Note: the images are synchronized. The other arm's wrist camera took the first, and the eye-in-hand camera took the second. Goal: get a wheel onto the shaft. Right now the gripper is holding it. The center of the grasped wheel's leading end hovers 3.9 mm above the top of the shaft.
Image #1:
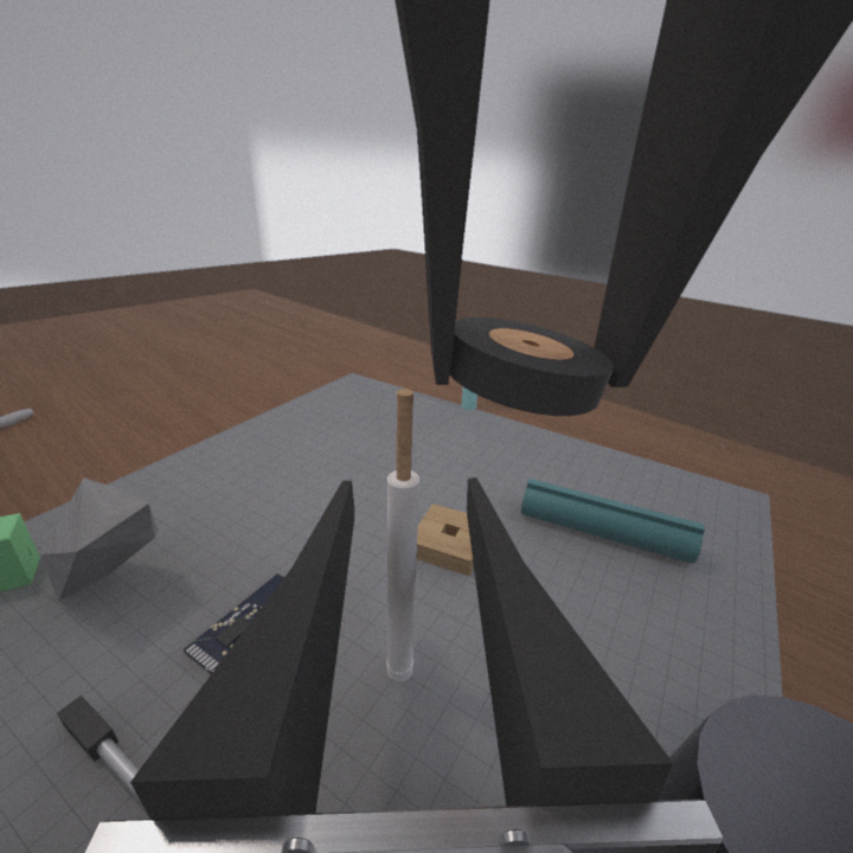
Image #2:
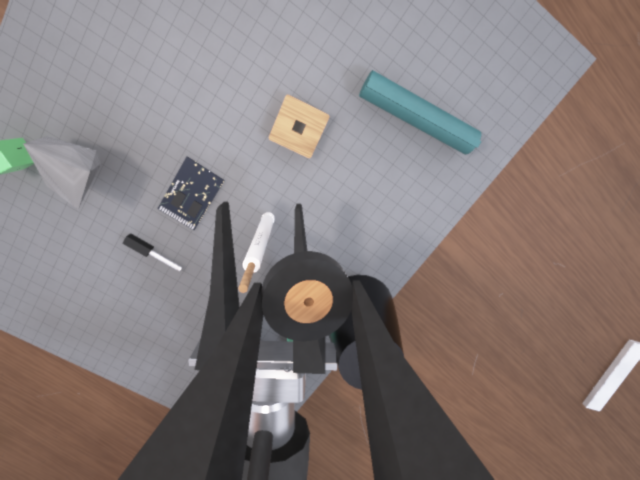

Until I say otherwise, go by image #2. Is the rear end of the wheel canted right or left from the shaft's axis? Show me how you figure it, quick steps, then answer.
Leading end at (305, 291)
10 mm back along its center line: (308, 301)
If it were straight, that would be at (305, 301)
The difference has a component of 3.2 px right
At about 2.15 px/mm, that's 3.2 / 2.15 = 1.5 mm
Its rear end leans asin(1.5 / 10) = 9° that way, so its leading end points left
=> Right
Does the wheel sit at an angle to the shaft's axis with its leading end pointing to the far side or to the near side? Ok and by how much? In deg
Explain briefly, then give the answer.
Leading end at (305, 291)
10 mm back along its center line: (308, 301)
If it were straight, that would be at (305, 301)
The difference has a component of 0.6 px to the near side
At about 1.91 px/mm, that's 0.6 / 1.91 = 0.3 mm
Its rear end leans asin(0.3 / 10) = 2° that way, so its leading end points to the far side
=> 2° to the far side
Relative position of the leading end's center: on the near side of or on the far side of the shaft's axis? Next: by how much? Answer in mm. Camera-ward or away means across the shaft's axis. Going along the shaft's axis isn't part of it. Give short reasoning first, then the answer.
Image #2: leading end at (305, 291), shaft at (243, 288)
Image #1: leading end at (519, 380), shaft at (405, 392)
Let g be the gap along the axis, d the offset away from image #2's camera, and s the offset to the right in image #2
s ≈ 30.3 mm
In image #2 it looks -8.2 mm out along the axis: 0.49 g + 0.86 d - 0.14 s = -8.2
In image #1 it looks 3.9 mm out along the axis: 0.91 g - 0.4 d - 0.08 s = 3.9
Solving: g = 3.9 mm, d = -6.8 mm
=> 6.8 mm to the near side
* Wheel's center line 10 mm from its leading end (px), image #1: (530, 345)
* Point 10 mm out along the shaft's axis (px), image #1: (405, 357)
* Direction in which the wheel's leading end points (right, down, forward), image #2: [-0.18, -0.34, 0.92]
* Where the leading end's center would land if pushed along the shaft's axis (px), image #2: (305, 287)
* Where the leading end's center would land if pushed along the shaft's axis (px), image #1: (517, 393)
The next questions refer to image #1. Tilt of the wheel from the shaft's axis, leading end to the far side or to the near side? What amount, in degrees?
1° to the near side
